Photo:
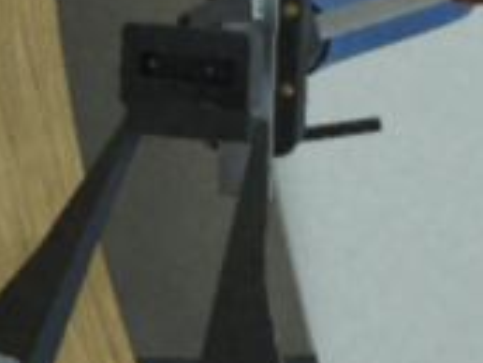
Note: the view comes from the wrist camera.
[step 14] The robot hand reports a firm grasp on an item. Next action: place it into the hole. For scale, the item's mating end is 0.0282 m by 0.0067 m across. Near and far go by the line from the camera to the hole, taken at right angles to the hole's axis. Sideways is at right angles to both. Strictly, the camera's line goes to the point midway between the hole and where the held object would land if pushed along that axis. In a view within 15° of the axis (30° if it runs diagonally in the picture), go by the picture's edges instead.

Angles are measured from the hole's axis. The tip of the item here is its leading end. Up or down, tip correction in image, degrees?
Up 15°
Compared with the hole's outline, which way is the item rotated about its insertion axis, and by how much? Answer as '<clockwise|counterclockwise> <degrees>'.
counterclockwise 3
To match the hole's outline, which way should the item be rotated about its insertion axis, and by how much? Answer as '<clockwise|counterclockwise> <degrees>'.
clockwise 3
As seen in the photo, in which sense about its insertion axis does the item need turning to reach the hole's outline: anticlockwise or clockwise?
clockwise
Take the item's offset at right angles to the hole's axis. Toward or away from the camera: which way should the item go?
Away from the camera
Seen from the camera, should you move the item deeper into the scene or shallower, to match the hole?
Deeper
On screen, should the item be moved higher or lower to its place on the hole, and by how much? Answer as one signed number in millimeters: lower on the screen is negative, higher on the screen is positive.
+17.8 mm
